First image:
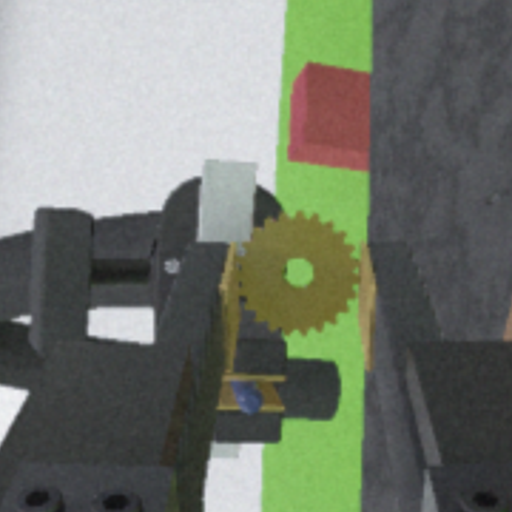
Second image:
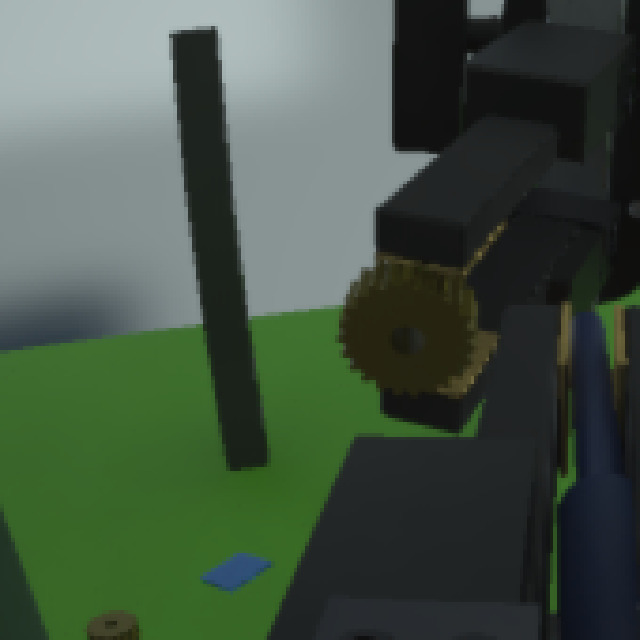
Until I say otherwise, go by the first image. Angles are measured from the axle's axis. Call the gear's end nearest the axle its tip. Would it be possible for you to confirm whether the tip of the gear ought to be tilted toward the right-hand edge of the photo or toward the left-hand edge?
It ought to be tilted toward the left-hand edge.
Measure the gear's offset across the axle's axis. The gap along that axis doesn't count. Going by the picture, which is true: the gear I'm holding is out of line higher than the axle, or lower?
higher
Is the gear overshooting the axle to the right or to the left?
right
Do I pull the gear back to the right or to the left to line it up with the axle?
left
